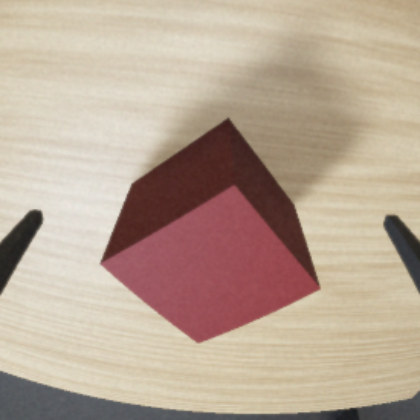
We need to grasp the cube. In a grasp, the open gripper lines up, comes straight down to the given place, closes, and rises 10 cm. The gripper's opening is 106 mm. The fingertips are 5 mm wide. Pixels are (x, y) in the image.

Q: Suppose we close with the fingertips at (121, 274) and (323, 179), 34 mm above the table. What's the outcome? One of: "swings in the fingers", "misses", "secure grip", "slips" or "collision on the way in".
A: secure grip
